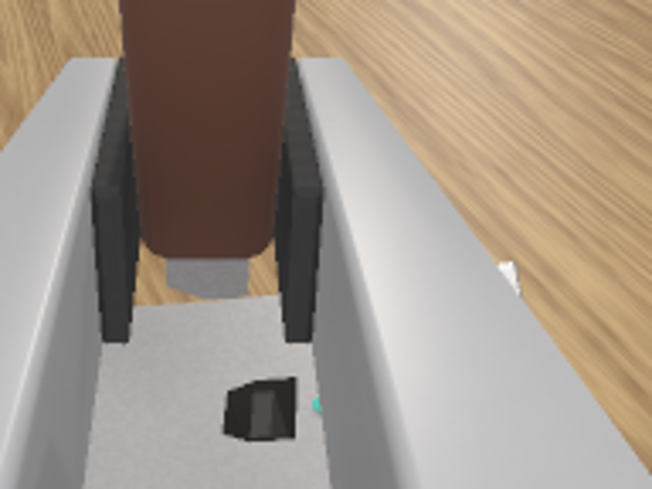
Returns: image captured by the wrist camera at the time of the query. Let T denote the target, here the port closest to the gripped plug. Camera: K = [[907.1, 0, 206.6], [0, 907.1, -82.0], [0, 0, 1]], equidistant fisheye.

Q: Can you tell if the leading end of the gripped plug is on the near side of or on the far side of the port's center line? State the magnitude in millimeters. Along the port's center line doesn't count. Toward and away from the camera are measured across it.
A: 0.3 mm to the far side
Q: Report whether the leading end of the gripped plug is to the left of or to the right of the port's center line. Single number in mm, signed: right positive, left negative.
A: -0.1
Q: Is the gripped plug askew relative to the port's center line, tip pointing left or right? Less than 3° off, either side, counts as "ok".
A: Left
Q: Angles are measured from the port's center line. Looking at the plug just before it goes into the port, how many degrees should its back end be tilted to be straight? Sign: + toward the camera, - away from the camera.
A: -18°
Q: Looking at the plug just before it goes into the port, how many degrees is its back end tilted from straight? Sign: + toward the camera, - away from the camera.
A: +18°
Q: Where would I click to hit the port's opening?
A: (260, 410)
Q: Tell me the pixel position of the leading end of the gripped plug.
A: (207, 262)
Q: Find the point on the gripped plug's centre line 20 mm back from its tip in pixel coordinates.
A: (207, 129)
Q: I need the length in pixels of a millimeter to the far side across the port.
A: 6.9
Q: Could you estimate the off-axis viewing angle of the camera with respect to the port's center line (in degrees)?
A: 37
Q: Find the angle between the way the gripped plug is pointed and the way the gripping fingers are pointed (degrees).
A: 68
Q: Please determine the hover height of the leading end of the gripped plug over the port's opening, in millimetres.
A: 24.1
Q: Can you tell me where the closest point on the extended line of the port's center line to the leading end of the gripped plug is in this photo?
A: (208, 264)
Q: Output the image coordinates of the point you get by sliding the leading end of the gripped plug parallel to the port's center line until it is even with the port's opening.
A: (258, 408)
